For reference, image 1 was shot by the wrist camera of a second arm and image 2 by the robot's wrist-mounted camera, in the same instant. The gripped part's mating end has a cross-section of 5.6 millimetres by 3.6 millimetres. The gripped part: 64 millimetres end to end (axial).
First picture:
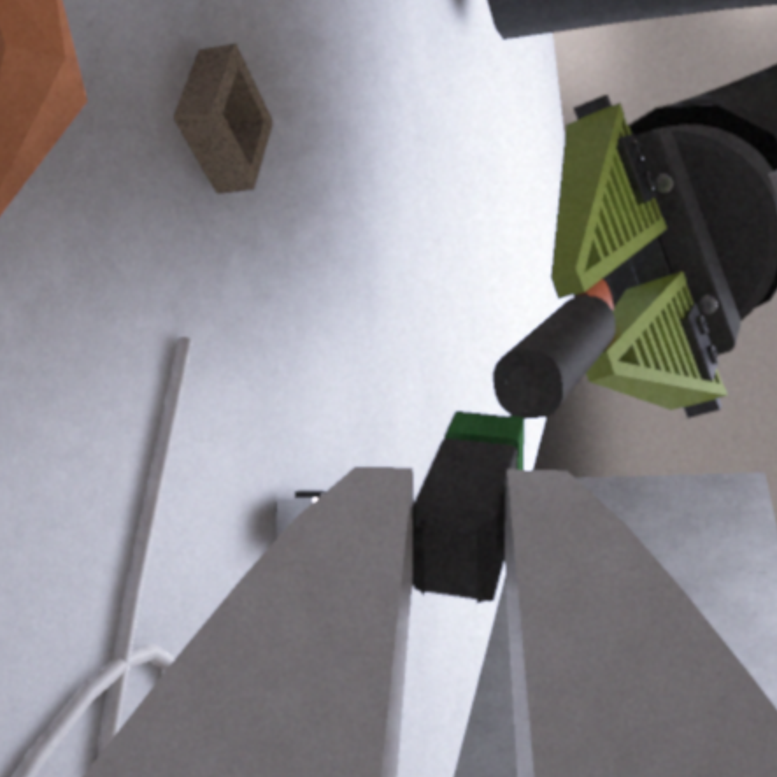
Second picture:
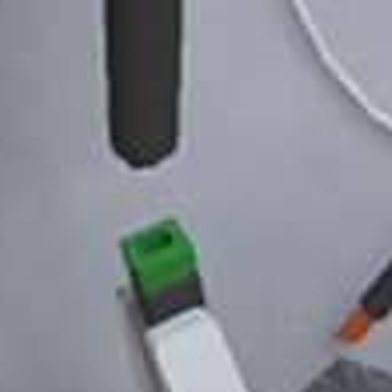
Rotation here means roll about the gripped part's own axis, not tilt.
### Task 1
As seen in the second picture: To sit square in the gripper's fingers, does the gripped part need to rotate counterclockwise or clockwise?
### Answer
clockwise
